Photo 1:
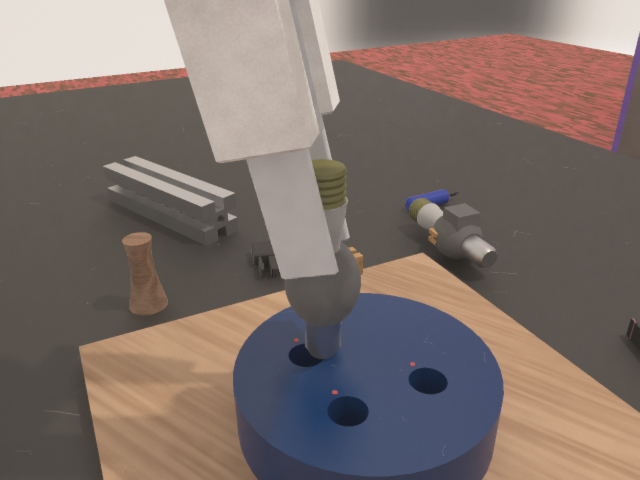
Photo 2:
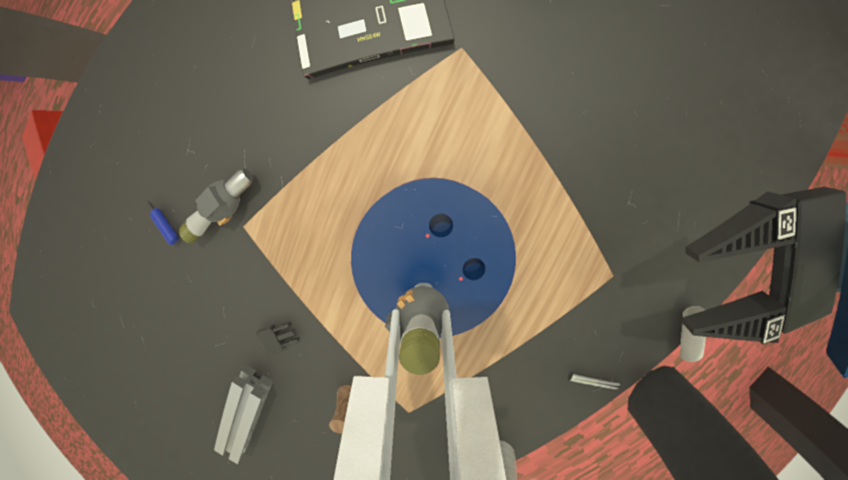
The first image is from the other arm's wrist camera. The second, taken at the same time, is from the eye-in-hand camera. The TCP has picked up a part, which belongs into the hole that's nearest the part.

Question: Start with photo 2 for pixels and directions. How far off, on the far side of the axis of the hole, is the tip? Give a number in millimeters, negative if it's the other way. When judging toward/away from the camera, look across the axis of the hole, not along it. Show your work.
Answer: Photo 2: tip at [423, 291], hole at [429, 300]
Photo 1: tip at [323, 350], hole at [306, 354]
Let g be the gap along the axis, d the offset away from photo 2's camera, and s the offset to the right in photo 2
s ≈ -3.8 mm
In photo 2 it looks -5.7 mm out along the axis: 0.39 g + 0.92 d + 0.02 s = -5.7
In photo 1 it looks 1.6 mm out along the axis: 0.77 g + 0.14 d - 0.62 s = 1.6
Solving: g = 0.1 mm, d = -6.2 mm
Answer: -6.2
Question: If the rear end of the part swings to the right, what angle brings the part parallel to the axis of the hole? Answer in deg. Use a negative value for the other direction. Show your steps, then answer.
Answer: Tip at [423, 291]
50 mm back along its center line: [421, 327]
If it were straight, that would be at [423, 327]
The difference has a component of 1.5 px to the left
At about 1.97 px/mm, that's 1.5 / 1.97 = 0.8 mm
Its rear end leans asin(0.8 / 50) = 1° that way, so its tip points to the right
Answer: +1
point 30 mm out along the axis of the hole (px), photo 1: [305, 293]
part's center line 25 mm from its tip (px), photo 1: [322, 299]
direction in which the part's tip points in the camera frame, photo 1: [0.01, 0.89, 0.46]
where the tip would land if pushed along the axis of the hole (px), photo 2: [423, 291]
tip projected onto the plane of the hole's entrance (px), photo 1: [323, 350]
